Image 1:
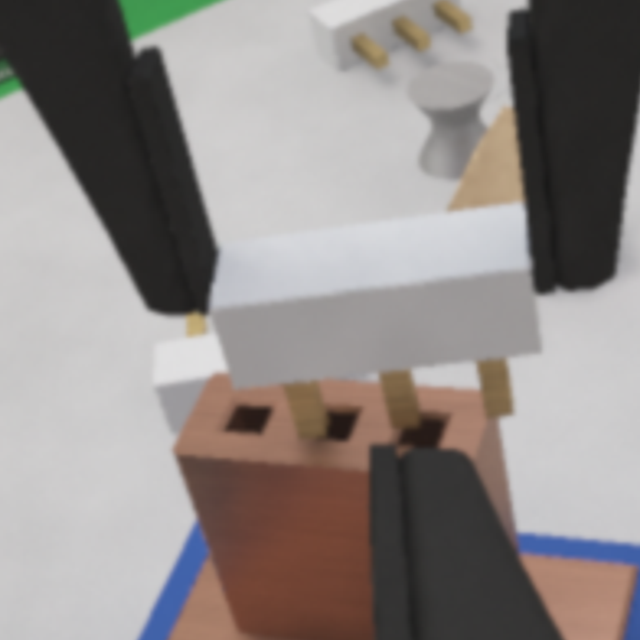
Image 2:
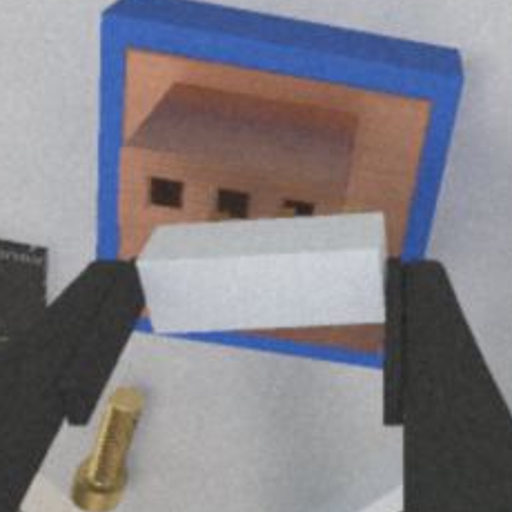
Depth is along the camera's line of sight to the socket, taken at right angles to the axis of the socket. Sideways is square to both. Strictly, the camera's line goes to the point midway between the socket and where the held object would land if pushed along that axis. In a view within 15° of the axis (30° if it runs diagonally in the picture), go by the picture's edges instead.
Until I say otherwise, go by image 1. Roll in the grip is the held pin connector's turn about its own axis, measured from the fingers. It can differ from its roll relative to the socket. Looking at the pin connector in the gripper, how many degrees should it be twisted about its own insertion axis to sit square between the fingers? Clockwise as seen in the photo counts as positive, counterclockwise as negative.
4°
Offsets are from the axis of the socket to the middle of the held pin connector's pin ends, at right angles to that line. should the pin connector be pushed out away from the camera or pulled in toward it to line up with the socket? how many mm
pushed out away from the camera, 4 mm
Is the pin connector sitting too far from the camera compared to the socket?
No
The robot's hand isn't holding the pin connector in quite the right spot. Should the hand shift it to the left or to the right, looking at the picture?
It should shift it to the left.
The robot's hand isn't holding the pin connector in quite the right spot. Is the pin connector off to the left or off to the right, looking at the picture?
It's off to the right.
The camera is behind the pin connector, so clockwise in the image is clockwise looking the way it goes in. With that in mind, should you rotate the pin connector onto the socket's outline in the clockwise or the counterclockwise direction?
Rotate it in the clockwise direction.
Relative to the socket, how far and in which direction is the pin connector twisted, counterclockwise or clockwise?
It's twisted 15° counterclockwise.
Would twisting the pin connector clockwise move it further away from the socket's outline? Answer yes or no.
No
